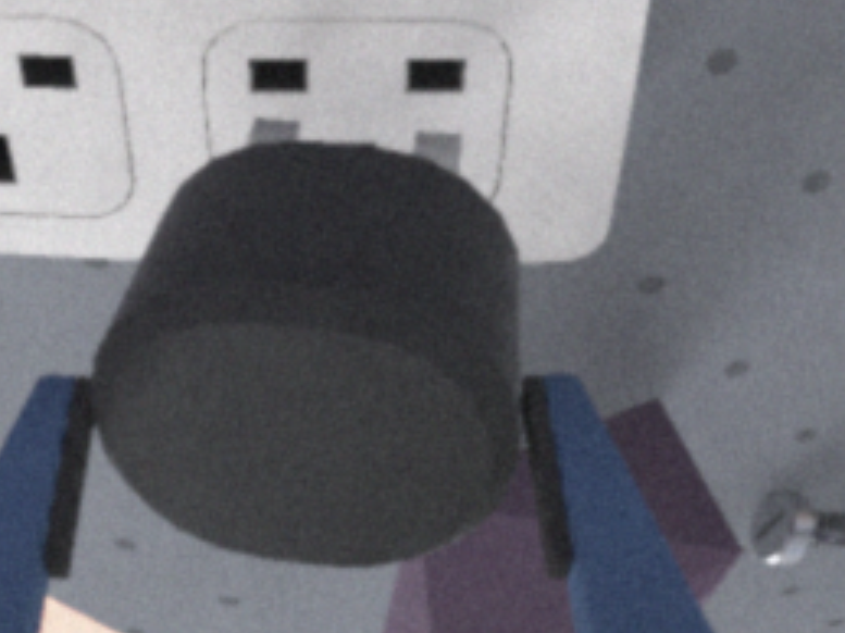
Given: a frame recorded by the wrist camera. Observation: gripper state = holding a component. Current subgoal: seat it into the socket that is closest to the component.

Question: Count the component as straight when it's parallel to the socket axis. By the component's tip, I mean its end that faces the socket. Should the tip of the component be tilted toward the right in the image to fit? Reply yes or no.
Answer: no
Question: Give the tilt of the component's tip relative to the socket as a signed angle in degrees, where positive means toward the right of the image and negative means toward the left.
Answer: +7°
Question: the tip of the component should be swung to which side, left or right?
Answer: left
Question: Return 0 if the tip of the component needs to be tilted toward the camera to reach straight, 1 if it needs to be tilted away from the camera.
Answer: 0
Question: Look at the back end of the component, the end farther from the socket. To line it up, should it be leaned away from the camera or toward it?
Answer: Away
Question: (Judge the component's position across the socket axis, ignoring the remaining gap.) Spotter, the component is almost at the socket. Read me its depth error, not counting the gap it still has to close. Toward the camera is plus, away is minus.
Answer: -4.4 mm
